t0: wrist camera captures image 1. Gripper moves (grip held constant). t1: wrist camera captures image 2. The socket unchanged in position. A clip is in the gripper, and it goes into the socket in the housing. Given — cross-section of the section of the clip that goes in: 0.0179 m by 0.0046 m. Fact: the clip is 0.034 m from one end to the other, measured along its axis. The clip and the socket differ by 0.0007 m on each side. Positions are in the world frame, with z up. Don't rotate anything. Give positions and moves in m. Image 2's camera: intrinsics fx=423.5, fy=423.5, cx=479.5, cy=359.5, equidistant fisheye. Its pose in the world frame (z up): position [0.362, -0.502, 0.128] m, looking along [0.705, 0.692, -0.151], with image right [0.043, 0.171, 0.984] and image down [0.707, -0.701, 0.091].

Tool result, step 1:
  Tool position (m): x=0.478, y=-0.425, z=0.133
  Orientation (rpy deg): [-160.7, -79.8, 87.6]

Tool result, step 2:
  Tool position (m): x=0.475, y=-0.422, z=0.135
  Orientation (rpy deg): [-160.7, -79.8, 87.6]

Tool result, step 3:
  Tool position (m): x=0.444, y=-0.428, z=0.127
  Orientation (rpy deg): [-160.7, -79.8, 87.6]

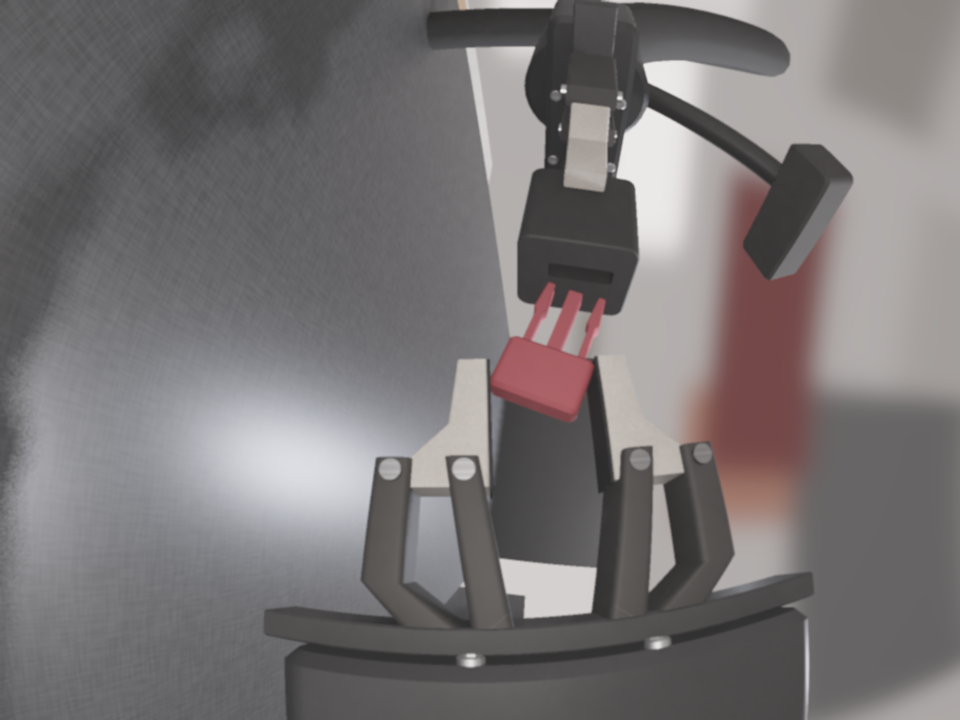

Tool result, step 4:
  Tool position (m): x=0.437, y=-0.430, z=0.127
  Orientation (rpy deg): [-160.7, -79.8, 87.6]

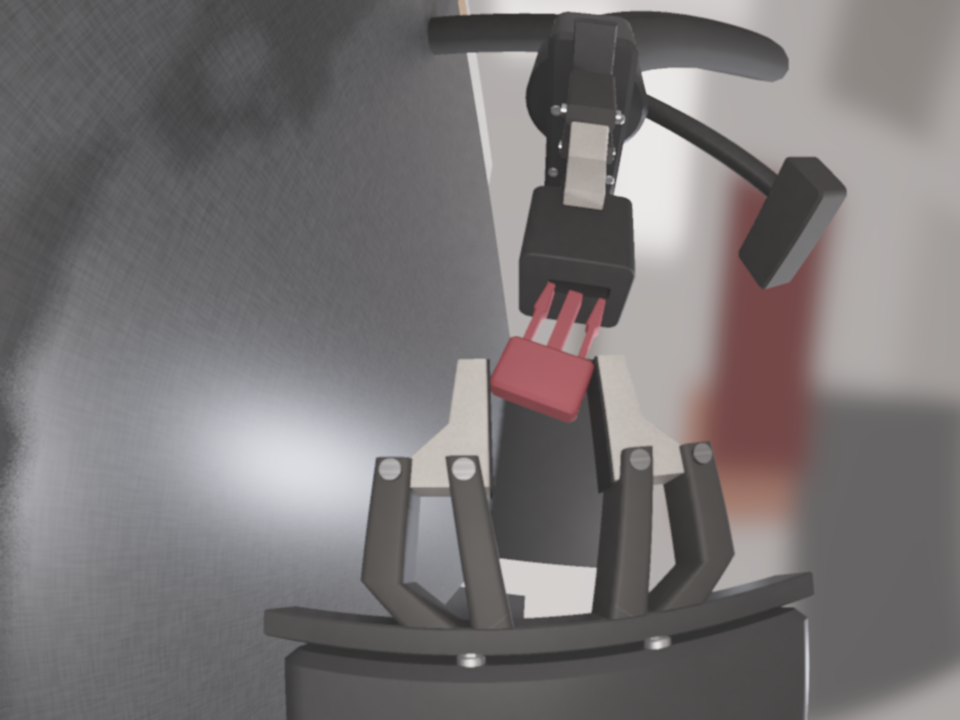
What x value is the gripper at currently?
0.437 m

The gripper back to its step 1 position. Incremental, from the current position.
x=0.041, y=0.005, z=0.006

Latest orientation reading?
[-160.7, -79.8, 87.6]
